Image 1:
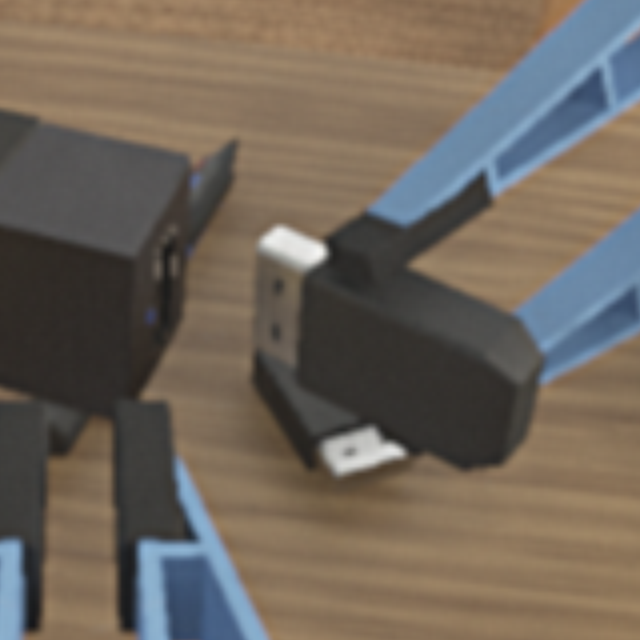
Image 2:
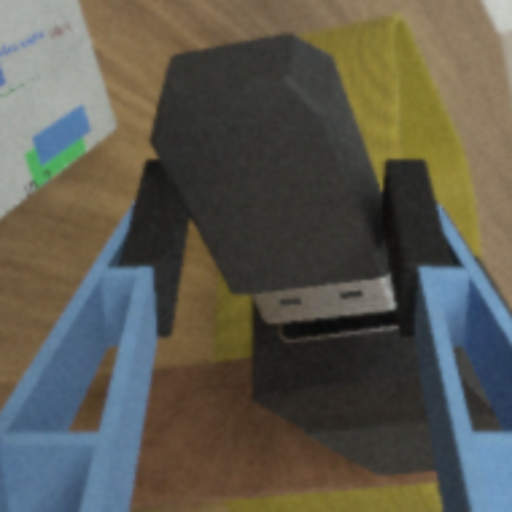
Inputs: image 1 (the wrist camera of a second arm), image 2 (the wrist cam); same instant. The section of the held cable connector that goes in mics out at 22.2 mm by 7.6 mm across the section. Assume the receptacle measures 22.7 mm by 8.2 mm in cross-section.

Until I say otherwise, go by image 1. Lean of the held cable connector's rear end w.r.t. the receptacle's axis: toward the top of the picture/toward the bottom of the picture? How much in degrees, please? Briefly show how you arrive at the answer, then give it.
Tip at (266, 286)
30 mm back along its center line: (417, 360)
If it were straight, that would be at (438, 330)
The difference has a component of 33.9 px toward the bottom of the picture
At about 6.17 px/mm, that's 33.9 / 6.17 = 5.5 mm
Its rear end leans asin(5.5 / 30) = 11° that way, so its tip points toward the top of the picture
Answer: 11° down
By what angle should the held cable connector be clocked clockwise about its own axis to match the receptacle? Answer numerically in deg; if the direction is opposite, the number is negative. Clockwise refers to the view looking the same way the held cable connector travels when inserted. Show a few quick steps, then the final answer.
Across its tip, its midline runs from (263, 337) to (268, 233)
Matched to the receptacle, that would run from (263, 337) to (268, 233)
So it's rolled about 0°
Answer: 0
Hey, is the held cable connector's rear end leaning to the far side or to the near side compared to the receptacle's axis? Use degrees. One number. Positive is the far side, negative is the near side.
-17
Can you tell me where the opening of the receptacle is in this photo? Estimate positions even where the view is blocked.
(163, 291)
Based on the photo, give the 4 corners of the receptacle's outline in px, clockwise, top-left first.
(174, 225), (169, 326), (153, 355), (157, 252)
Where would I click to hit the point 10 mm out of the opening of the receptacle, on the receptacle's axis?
(219, 305)
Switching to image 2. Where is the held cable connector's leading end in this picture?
(331, 298)
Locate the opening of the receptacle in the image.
(341, 309)
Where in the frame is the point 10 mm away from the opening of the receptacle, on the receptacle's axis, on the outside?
(323, 292)
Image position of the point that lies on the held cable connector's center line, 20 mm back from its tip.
(294, 215)
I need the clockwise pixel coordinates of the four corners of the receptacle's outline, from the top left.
(280, 296), (402, 278), (406, 324), (281, 340)
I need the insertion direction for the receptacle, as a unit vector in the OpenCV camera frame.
[0.36, 0.47, 0.81]
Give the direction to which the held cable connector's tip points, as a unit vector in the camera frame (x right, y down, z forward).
[0.30, 0.74, 0.60]
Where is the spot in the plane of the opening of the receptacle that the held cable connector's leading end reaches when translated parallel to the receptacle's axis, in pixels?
(362, 327)
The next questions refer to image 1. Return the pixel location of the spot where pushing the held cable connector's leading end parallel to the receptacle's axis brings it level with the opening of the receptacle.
(171, 263)
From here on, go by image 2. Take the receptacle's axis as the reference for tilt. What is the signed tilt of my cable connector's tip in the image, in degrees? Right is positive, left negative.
-2°
